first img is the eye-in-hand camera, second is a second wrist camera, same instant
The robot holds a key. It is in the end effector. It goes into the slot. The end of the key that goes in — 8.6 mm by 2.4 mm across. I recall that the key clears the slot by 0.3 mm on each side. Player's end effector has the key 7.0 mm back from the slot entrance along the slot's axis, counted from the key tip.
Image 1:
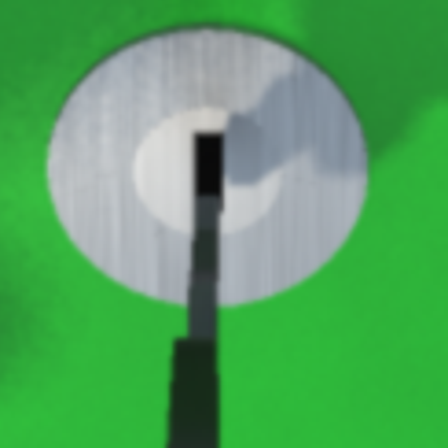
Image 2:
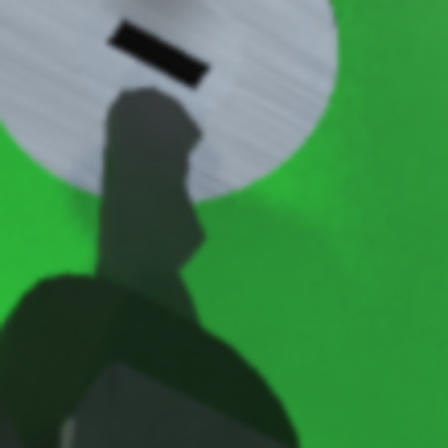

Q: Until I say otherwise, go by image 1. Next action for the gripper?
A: It's lined up and straight, so slide it straight in.
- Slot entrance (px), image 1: (207, 172)
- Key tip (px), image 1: (207, 213)
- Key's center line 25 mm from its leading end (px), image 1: (199, 392)
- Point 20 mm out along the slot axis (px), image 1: (203, 301)
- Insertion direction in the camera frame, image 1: [0.00, -0.35, 0.94]
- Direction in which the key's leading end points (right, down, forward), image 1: [0.01, -0.35, 0.94]
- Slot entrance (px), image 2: (159, 54)
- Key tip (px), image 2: (158, 103)
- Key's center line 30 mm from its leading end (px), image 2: (150, 349)
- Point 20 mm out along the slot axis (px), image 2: (154, 198)
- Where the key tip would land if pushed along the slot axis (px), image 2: (160, 56)
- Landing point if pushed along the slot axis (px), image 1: (208, 171)
